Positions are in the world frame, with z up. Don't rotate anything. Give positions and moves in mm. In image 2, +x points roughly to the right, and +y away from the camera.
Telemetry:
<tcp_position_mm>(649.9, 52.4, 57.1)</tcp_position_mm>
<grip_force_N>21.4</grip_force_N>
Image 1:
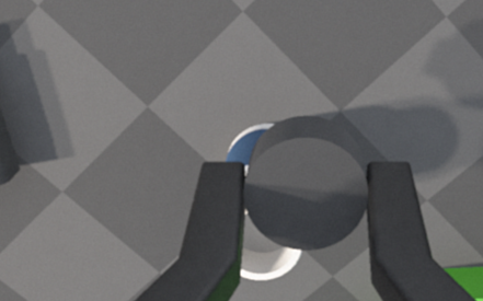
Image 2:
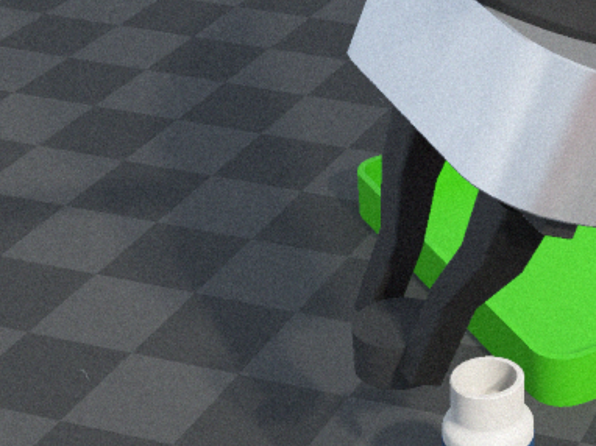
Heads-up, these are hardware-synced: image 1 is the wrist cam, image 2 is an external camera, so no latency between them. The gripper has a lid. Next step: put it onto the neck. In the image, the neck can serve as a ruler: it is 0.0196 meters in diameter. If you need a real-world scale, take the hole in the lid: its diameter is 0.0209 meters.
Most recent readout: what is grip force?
21.4 N

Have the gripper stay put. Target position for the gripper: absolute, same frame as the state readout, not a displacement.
(649.9, 52.4, 57.1)
